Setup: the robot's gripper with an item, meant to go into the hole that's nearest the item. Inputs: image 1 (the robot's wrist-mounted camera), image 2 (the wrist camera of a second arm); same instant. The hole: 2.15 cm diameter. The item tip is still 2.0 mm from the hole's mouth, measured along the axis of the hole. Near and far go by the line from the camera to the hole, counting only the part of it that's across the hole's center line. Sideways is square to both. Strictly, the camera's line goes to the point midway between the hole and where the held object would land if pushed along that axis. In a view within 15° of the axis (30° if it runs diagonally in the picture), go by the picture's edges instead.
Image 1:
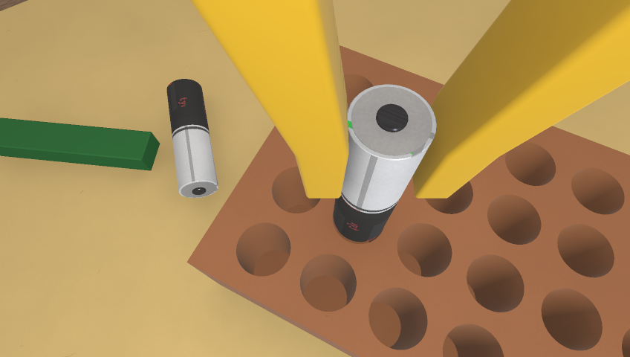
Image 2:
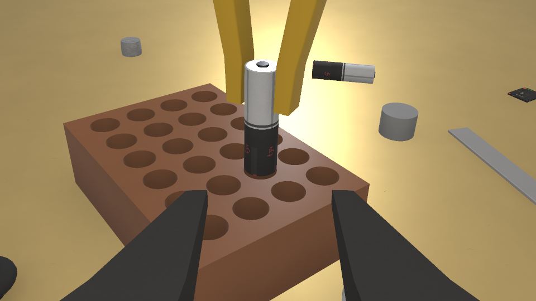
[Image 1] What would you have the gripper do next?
It's lined up and straight, so guide it straight in.
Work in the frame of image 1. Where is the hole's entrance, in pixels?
[358, 218]
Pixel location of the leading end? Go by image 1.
[359, 216]
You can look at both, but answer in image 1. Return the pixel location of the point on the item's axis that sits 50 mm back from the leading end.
[378, 159]
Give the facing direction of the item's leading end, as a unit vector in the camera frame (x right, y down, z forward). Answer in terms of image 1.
[0.00, 0.42, 0.91]
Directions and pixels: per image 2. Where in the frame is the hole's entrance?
[260, 170]
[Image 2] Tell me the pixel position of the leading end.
[260, 167]
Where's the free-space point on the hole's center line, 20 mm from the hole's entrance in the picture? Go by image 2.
[260, 143]
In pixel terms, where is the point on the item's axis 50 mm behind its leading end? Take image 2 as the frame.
[262, 97]
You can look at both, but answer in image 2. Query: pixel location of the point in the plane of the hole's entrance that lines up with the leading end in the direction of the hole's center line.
[260, 170]
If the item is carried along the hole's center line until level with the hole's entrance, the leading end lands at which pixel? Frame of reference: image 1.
[358, 218]
